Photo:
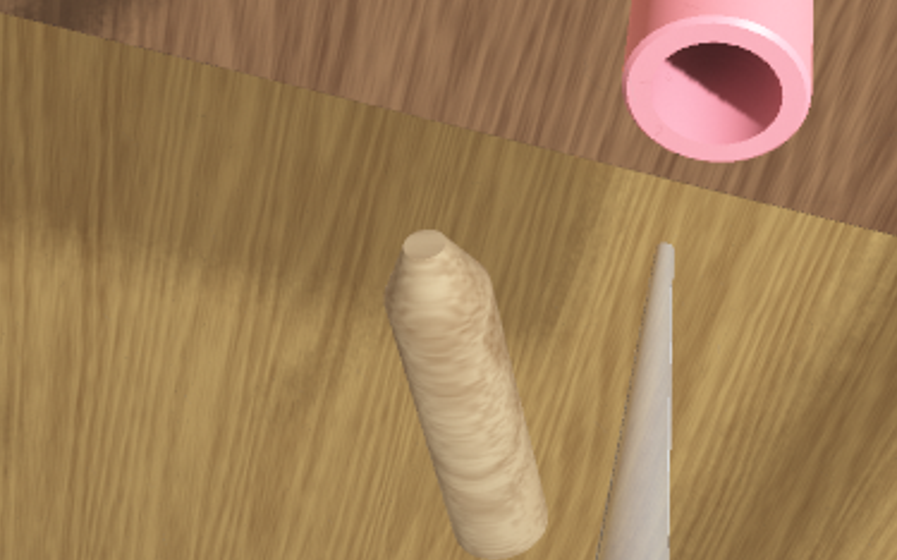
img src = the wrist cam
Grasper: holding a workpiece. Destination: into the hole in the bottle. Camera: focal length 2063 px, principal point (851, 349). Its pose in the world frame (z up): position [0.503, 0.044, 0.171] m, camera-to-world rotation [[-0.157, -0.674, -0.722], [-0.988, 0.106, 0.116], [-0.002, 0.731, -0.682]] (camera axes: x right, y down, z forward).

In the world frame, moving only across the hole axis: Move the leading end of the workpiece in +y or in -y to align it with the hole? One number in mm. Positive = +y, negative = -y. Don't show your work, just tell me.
-2.9

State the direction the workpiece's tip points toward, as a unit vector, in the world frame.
[-0.02, 0.00, -1.00]

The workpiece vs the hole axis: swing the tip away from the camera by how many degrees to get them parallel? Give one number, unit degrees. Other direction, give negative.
-1

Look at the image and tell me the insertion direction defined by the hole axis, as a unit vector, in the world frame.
[0.00, 0.00, -1.00]

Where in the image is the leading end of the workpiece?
(664, 248)

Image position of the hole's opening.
(716, 94)

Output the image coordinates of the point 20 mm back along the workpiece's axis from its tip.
(641, 466)

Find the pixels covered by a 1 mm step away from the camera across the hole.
10.2

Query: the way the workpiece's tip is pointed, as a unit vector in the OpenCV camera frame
[0.01, -0.72, 0.69]

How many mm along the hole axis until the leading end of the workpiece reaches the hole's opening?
16.5 mm

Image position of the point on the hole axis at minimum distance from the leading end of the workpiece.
(705, 247)

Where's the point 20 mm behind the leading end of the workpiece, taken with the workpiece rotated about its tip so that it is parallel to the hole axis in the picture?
(644, 469)

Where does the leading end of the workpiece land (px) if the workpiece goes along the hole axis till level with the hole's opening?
(678, 96)
